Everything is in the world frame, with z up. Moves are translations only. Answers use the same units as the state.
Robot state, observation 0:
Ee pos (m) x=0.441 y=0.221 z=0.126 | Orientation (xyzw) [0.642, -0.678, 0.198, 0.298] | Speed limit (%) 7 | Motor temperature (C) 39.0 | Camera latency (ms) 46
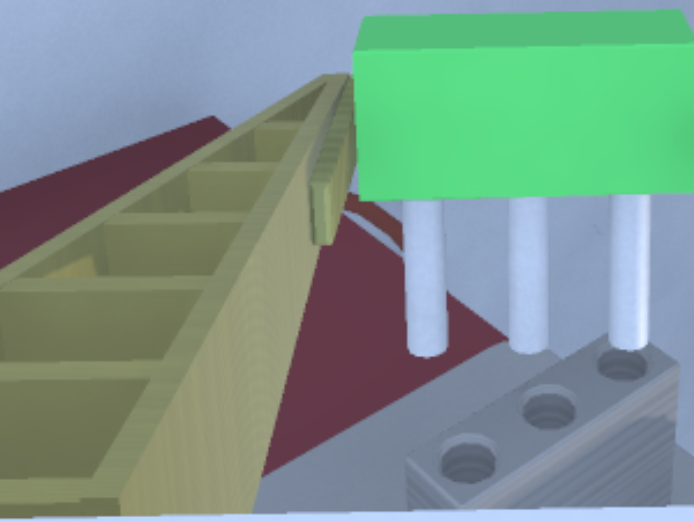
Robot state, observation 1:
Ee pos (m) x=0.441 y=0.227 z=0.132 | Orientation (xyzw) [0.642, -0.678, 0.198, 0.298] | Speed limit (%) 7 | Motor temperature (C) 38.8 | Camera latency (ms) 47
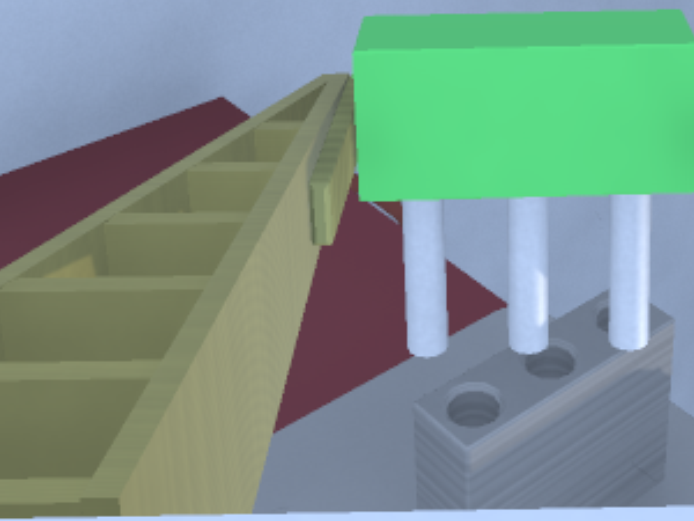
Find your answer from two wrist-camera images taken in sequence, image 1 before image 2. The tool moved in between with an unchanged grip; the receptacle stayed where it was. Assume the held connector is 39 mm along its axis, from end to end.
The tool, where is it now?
x=0.441 y=0.227 z=0.132
